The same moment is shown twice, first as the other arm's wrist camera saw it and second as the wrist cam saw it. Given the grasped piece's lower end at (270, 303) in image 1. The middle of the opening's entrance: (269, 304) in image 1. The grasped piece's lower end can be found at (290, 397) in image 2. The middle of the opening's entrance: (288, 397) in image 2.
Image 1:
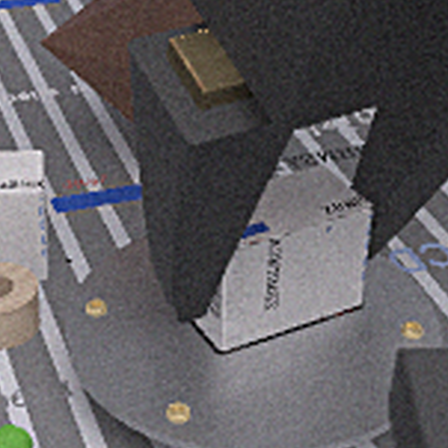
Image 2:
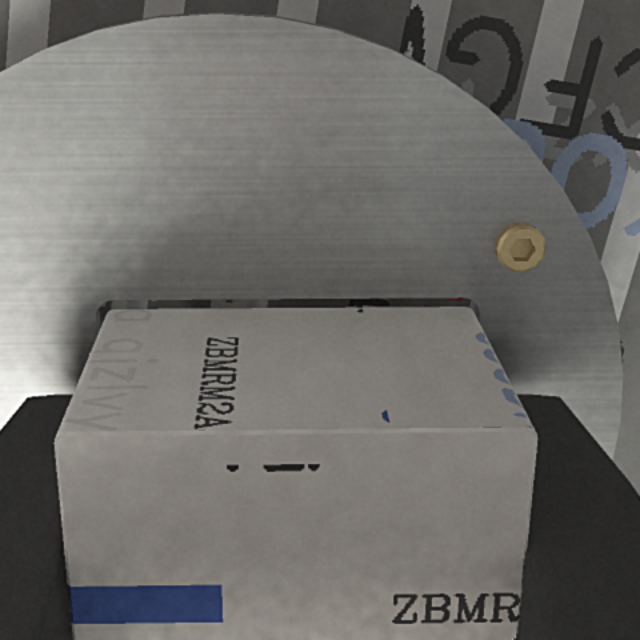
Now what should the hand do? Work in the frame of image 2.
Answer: It's lined up and straight, so push it straight in.
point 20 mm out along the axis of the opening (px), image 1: (273, 244)
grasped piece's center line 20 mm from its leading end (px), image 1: (274, 243)
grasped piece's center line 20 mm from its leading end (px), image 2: (294, 480)
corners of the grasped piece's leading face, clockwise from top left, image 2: (105, 308), (474, 305), (462, 480), (117, 484)
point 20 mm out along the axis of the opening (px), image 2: (292, 479)
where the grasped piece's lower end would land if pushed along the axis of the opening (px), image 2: (290, 397)
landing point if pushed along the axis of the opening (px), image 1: (270, 304)
